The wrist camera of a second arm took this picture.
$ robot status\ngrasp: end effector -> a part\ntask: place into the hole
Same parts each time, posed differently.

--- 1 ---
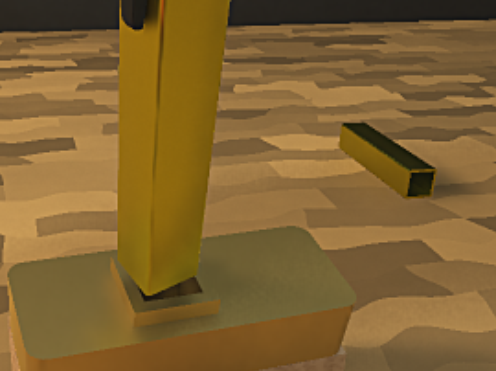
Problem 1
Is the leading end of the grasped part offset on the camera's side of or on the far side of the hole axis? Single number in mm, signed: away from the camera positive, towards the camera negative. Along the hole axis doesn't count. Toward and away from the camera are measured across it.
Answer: -2.1
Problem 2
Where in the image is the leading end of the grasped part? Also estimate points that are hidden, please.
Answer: (157, 265)

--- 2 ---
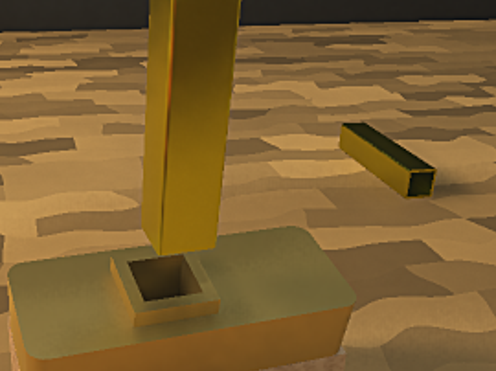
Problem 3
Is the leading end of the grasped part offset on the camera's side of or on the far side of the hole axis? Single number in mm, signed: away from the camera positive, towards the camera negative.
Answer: 4.2
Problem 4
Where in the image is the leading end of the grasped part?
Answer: (177, 235)

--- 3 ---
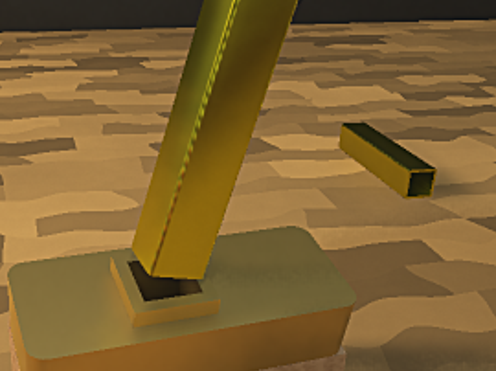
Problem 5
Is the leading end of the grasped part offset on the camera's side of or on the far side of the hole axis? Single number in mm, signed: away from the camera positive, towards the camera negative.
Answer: 2.5
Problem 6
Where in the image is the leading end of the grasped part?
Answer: (166, 262)

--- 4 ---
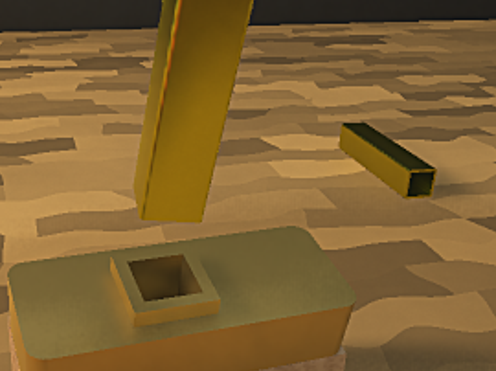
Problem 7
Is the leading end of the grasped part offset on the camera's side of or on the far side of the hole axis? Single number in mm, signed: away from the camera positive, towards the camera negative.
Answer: 3.8
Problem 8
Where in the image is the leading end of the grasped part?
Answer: (166, 202)

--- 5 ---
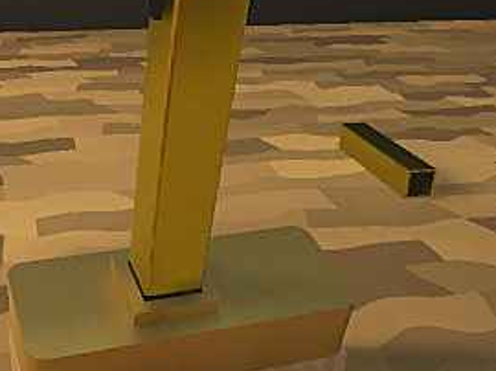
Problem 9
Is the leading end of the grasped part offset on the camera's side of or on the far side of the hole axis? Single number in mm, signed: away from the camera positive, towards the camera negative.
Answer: 0.1
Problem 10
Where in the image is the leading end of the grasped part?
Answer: (165, 272)

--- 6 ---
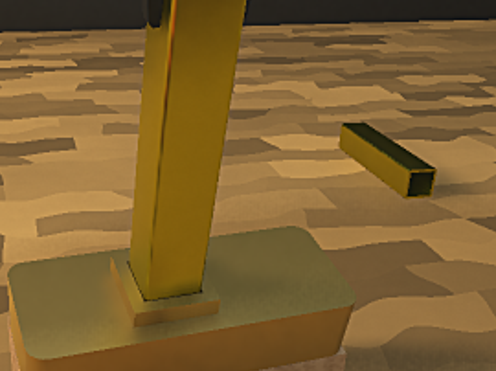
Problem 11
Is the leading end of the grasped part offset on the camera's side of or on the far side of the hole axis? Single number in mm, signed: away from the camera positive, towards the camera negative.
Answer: 0.0
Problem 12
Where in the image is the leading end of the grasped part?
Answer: (164, 276)
